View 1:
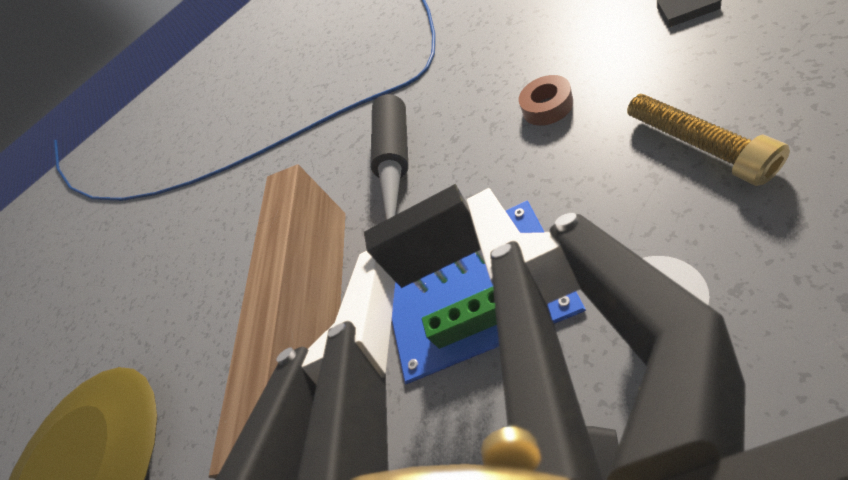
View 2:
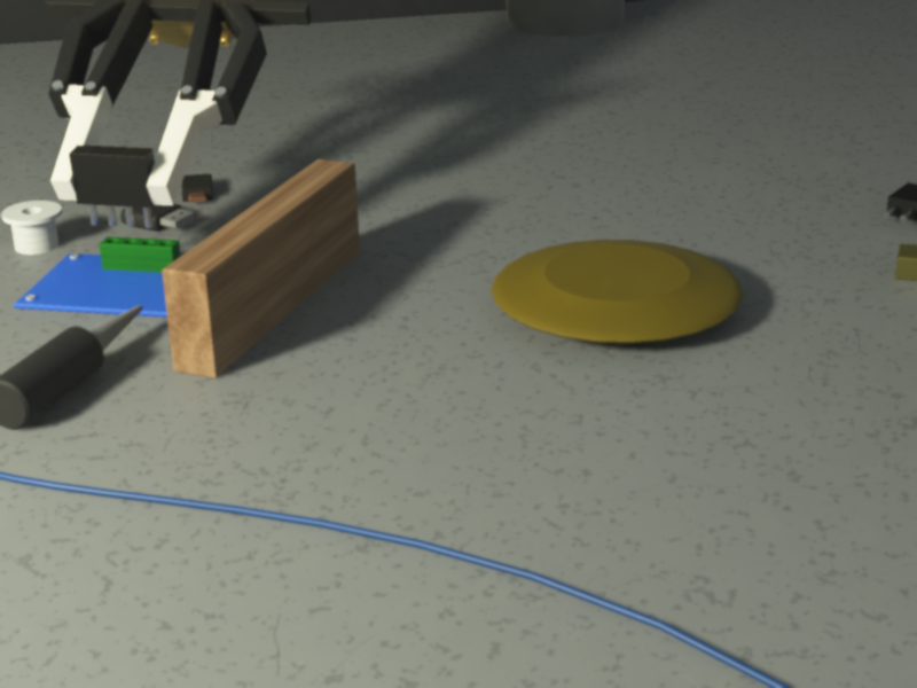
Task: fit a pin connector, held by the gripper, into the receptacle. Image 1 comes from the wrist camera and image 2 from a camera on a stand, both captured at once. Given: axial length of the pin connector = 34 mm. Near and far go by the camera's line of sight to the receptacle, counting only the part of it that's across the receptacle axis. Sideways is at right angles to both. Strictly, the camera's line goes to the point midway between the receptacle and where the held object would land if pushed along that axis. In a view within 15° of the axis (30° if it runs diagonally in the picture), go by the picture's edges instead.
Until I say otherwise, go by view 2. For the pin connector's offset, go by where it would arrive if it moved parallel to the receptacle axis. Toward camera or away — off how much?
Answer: 7 mm toward the camera.
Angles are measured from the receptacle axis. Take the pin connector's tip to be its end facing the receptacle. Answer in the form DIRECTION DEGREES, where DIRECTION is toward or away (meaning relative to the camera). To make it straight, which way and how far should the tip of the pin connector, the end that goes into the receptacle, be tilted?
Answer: toward 5
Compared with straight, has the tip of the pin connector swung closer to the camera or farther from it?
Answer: farther
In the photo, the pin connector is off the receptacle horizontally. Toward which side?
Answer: The left side
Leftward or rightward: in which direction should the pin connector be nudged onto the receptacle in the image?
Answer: Rightward
